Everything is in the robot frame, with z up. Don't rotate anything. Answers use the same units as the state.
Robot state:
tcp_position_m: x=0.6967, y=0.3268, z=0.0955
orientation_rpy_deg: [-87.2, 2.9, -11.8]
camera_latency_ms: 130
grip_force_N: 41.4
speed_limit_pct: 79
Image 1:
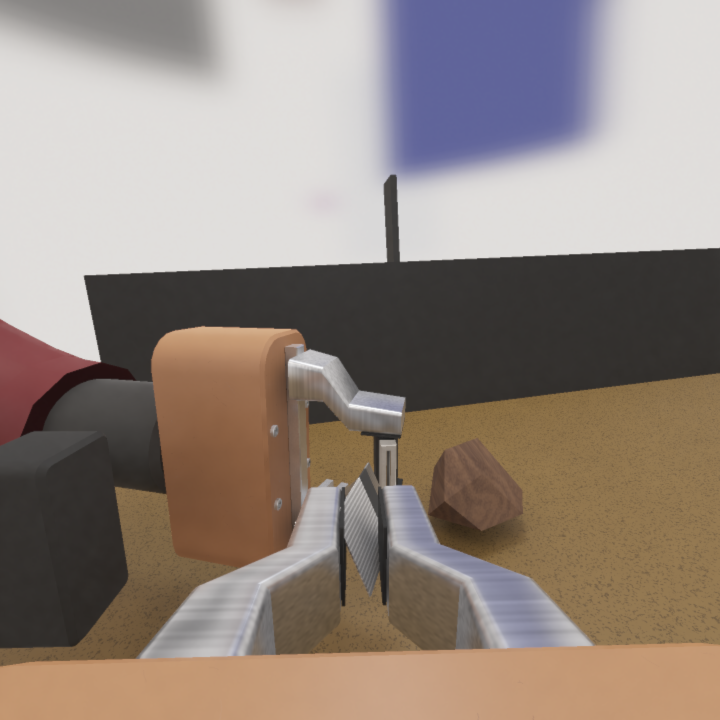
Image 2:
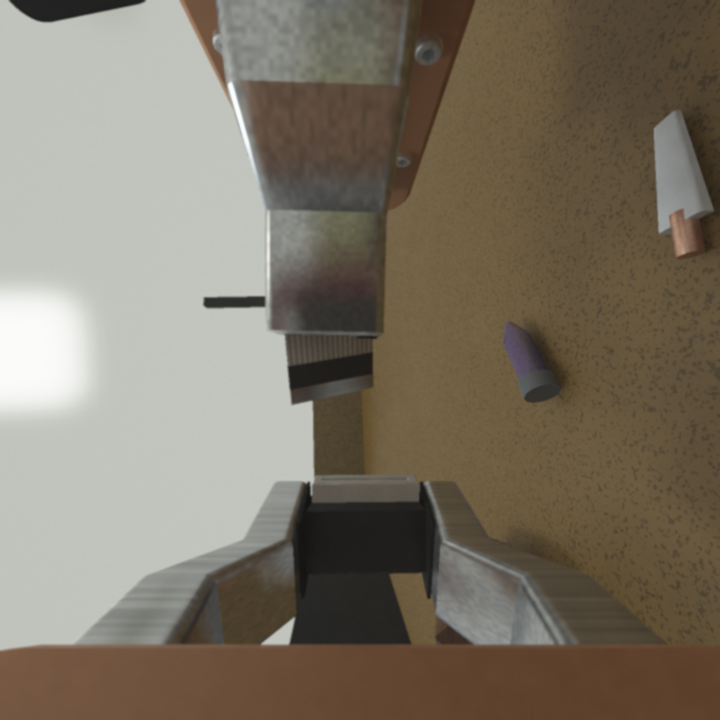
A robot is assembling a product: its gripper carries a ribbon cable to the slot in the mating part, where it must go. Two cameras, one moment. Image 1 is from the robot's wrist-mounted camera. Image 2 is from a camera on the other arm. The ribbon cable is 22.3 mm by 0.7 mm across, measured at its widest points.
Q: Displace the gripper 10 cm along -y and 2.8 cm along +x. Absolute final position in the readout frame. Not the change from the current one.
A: x=0.7247, y=0.2268, z=0.0955
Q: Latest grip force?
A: 41.4 N
